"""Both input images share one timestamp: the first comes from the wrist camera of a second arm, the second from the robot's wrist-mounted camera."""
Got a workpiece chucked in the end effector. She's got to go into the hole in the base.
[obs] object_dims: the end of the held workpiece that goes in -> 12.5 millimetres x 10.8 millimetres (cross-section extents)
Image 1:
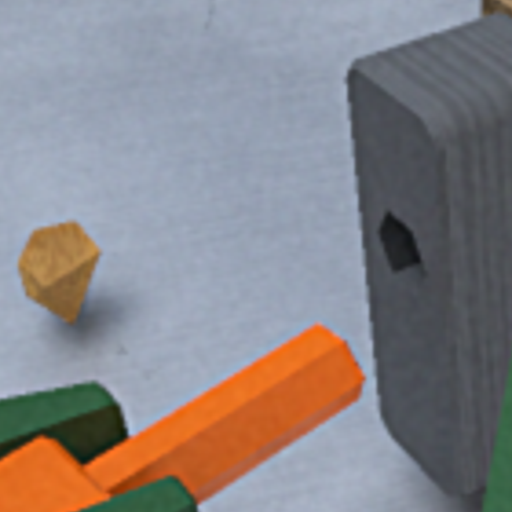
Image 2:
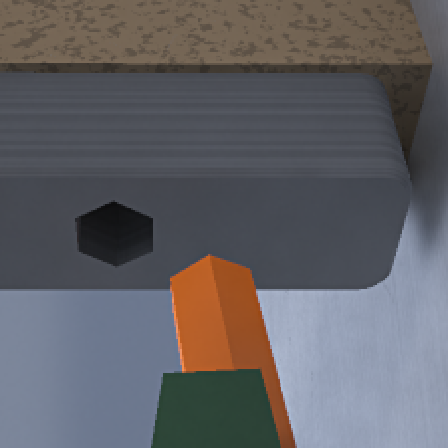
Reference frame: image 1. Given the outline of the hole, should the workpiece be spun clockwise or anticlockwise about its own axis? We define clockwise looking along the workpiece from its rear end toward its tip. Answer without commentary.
Clockwise
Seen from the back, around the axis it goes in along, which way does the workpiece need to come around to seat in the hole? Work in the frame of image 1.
Clockwise
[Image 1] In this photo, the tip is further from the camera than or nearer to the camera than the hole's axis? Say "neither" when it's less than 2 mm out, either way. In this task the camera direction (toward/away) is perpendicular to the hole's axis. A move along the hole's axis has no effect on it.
Further
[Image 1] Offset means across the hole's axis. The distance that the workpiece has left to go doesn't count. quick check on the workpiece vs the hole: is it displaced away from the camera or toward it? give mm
away from the camera, 9 mm
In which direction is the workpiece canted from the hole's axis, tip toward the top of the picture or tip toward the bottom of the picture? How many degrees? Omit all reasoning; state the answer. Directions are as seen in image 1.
Up, 8°
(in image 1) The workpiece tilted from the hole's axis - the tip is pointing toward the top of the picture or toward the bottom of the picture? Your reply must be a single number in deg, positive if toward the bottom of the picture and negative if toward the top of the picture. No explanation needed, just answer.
-8
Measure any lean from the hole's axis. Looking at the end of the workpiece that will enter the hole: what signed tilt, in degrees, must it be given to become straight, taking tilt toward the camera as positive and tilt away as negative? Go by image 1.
2°
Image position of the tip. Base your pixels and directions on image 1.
[340, 359]
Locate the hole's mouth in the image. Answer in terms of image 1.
[401, 252]
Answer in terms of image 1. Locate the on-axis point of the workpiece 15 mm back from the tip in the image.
[252, 416]
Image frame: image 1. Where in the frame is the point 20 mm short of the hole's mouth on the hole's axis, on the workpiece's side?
[273, 305]
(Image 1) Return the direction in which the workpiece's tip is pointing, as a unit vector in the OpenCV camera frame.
[0.72, -0.48, 0.51]
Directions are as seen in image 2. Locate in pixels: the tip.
[210, 288]
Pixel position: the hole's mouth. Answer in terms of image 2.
[115, 235]
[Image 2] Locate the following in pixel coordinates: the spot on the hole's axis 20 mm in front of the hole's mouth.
[110, 338]
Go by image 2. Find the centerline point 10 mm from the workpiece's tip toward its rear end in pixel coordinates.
[220, 337]
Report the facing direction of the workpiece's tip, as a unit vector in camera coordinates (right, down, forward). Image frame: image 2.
[-0.10, -0.68, 0.72]
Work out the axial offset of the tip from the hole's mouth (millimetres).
11 mm
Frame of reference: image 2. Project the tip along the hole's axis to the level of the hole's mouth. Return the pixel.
[207, 233]
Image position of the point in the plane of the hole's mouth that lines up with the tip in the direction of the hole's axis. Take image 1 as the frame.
[409, 329]
